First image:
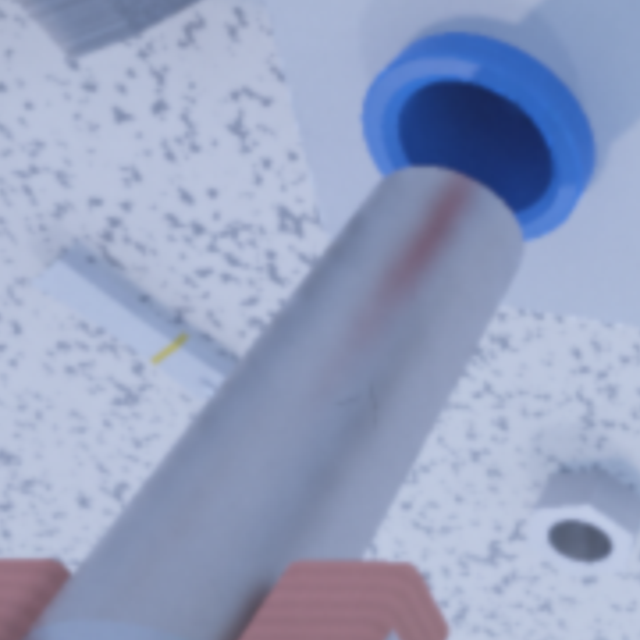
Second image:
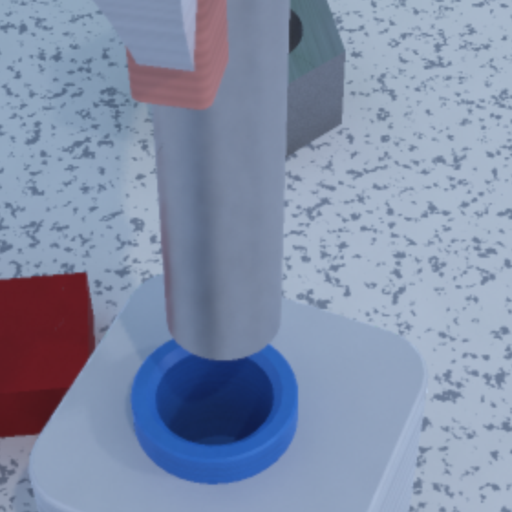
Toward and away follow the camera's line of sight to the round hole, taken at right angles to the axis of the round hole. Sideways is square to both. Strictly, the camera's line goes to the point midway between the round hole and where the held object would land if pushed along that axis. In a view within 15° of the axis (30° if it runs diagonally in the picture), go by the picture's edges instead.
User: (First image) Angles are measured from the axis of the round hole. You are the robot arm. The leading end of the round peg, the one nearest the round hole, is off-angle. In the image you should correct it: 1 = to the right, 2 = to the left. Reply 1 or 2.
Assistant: 1
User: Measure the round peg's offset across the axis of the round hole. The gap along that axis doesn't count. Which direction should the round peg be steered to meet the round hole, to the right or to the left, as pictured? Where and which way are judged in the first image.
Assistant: It should be steered to the left.
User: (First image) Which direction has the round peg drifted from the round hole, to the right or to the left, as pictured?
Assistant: It has drifted to the right.
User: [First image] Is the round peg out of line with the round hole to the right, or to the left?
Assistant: right
